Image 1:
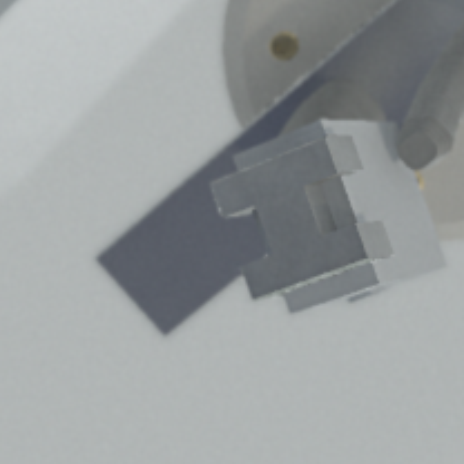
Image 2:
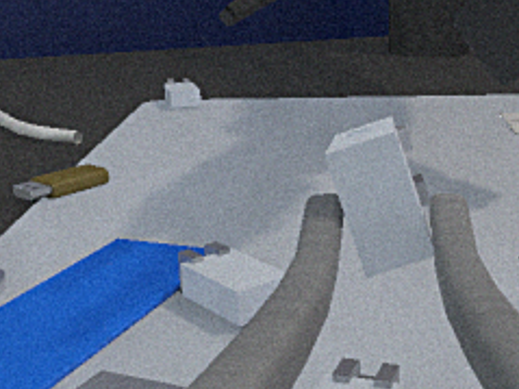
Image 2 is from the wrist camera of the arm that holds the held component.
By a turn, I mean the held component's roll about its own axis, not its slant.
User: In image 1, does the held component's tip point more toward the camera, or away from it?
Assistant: toward
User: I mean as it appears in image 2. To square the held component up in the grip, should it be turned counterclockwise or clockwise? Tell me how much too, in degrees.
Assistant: clockwise, 18°
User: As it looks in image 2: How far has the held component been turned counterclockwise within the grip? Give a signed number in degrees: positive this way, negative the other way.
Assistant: 18
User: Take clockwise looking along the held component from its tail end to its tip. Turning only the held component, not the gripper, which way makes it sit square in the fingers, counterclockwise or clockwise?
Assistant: clockwise
